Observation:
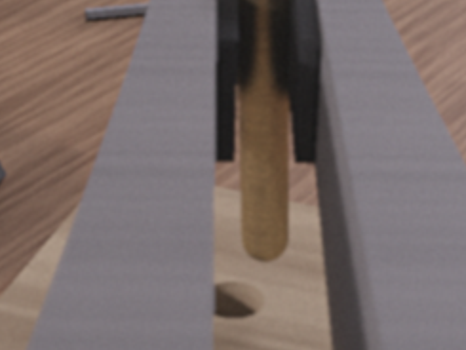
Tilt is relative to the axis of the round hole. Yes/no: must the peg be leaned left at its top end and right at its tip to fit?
no
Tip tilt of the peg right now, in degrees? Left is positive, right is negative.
-2°
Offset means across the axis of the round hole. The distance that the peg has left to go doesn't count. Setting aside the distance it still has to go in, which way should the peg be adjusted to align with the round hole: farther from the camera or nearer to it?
Nearer
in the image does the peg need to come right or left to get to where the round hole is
left
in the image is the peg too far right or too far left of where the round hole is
too far right
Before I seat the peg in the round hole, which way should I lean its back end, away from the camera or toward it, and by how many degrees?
Away from the camera, by 7 degrees.
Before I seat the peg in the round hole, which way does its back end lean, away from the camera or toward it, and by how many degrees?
Toward the camera, by 7 degrees.
